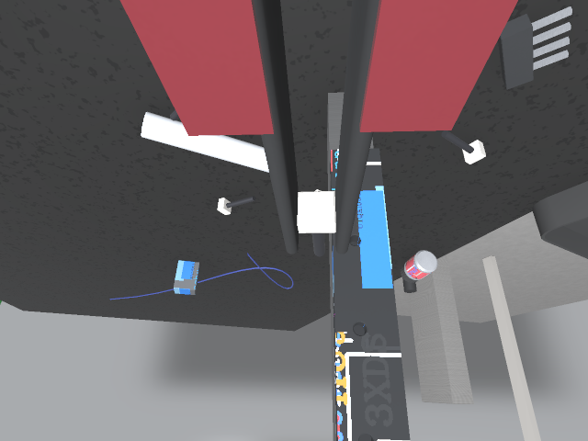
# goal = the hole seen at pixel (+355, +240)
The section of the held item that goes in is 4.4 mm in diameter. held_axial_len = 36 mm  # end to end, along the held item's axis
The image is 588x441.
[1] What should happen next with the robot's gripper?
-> Shift the held item 13.5 mm to the right and 8.0 mm away from the viewer. Then slide it straight in.
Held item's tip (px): [319, 251]
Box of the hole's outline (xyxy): [349, 234, 360, 245]
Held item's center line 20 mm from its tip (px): [318, 229]
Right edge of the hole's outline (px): [360, 240]
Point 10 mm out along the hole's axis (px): [357, 229]
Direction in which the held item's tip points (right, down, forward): [0.09, 0.44, 0.89]
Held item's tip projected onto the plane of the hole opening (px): [319, 254]
